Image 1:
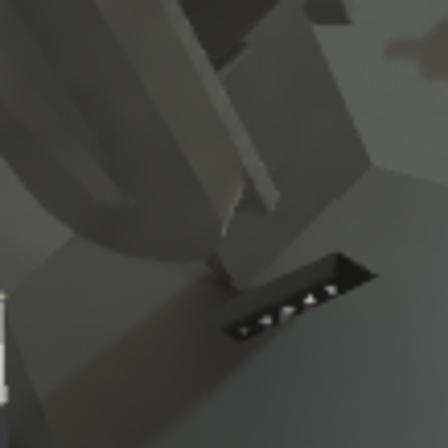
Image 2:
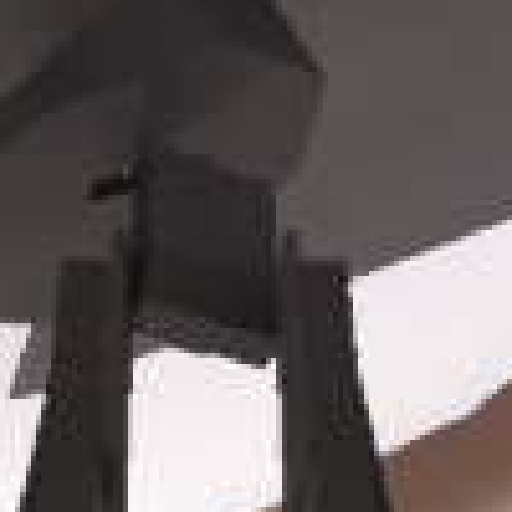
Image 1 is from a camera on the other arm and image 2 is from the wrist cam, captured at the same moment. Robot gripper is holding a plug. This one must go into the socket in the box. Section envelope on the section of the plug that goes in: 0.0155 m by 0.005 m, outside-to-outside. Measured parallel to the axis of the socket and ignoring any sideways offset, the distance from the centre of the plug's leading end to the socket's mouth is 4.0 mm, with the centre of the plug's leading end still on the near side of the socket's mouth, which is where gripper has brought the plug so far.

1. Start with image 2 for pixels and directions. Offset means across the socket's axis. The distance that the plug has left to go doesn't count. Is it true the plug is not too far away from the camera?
Yes
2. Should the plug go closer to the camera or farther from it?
Farther
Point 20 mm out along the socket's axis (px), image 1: (310, 76)
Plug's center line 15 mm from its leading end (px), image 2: (205, 280)
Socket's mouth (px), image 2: (148, 177)
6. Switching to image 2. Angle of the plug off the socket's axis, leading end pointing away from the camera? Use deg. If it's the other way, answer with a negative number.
21
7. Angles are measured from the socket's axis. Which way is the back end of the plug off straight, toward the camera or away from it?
Toward the camera, by 21°.
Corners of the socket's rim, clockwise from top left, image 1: (198, 314), (337, 250), (379, 276), (239, 343)
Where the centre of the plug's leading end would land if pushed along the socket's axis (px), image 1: (285, 257)
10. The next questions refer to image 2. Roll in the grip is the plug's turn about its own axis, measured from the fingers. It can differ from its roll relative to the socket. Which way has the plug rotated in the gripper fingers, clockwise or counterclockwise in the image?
Clockwise
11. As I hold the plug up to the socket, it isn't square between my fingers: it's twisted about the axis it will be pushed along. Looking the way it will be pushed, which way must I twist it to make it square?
Counterclockwise
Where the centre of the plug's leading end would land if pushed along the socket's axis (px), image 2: (188, 148)
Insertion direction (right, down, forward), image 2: [-0.47, -0.77, 0.44]
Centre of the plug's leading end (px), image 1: (288, 217)
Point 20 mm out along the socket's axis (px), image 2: (229, 317)
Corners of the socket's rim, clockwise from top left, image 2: (100, 172), (210, 154), (192, 182), (83, 201)
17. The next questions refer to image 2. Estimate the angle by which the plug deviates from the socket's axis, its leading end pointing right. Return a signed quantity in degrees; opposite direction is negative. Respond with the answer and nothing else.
23
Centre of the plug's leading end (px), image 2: (205, 175)
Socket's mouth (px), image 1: (289, 295)
